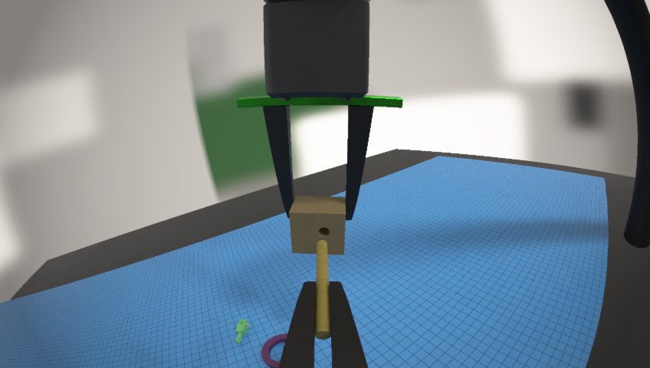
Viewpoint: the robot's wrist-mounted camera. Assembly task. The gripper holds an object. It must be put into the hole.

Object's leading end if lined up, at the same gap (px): [321, 250]
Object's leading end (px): [322, 244]
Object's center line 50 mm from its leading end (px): [322, 307]
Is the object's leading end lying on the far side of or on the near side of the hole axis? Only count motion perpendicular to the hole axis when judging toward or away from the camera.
Near side
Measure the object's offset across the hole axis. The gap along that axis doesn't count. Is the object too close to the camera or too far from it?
Too close
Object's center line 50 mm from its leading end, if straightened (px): [314, 307]
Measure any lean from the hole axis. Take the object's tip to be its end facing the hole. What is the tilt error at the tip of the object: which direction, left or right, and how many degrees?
Left, 4°
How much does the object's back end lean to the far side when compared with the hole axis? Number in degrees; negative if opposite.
0
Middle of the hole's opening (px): [324, 232]
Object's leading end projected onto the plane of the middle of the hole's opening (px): [324, 226]
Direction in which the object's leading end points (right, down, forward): [-0.02, -0.33, 0.94]
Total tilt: 4°
